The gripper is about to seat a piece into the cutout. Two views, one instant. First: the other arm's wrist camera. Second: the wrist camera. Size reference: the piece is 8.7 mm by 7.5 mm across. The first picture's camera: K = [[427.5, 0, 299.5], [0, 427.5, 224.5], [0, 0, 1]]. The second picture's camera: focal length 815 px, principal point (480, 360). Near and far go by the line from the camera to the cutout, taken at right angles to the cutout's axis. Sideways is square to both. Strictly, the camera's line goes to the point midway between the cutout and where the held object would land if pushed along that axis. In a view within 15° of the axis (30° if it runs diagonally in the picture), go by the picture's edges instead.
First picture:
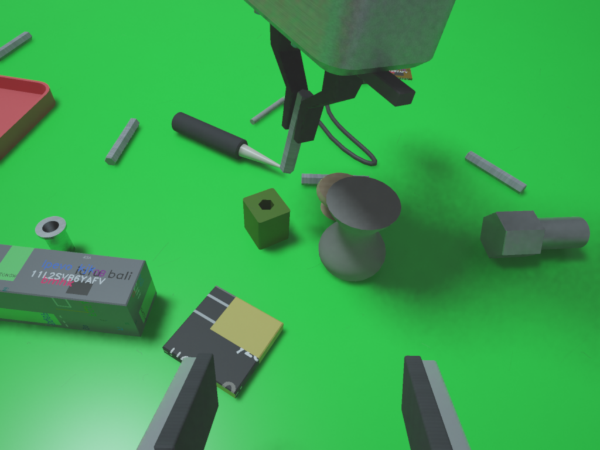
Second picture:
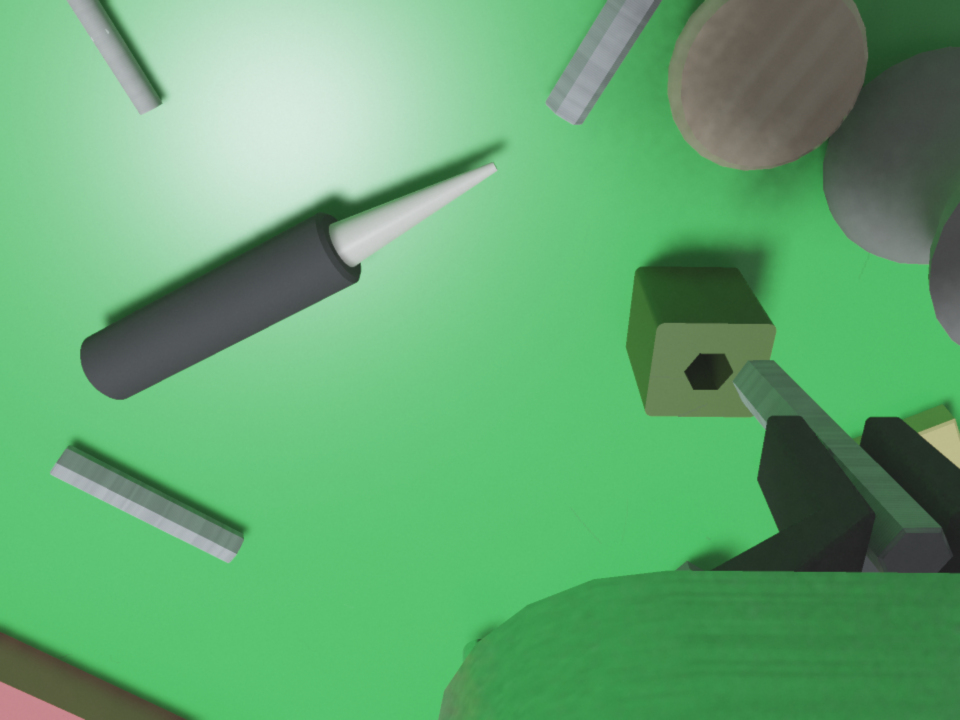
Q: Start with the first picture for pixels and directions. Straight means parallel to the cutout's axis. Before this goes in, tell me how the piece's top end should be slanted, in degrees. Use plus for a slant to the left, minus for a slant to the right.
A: +9°

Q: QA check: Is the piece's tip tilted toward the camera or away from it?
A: The tip is tilted 3° toward the camera.

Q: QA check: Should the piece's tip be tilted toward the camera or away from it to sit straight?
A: The tip should be tilted 3° away from the camera.

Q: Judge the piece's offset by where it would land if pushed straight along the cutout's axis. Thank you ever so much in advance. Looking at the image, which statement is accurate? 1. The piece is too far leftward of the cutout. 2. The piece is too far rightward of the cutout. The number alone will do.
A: 2

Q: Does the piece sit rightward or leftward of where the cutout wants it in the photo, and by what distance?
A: Rightward, 11.7 mm

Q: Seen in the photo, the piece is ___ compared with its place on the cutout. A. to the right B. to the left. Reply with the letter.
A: A

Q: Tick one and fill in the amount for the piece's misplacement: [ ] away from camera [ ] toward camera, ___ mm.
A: Away from camera, 6.2 mm

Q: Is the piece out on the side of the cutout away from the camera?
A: Yes
